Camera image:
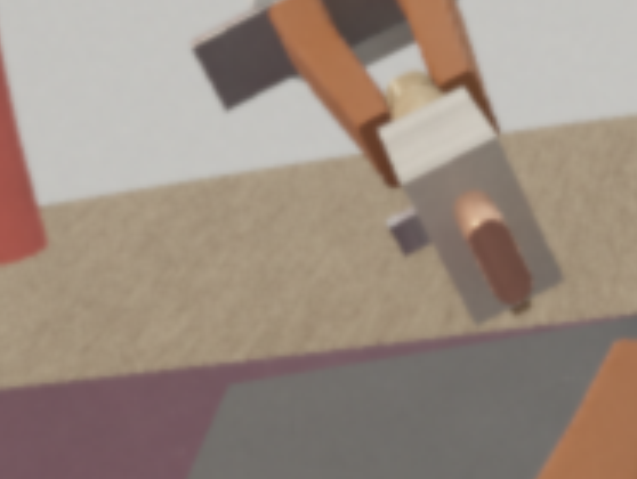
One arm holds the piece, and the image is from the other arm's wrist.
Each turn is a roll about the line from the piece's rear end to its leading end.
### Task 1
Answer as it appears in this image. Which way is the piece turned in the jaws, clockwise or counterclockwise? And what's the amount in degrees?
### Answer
0.0°
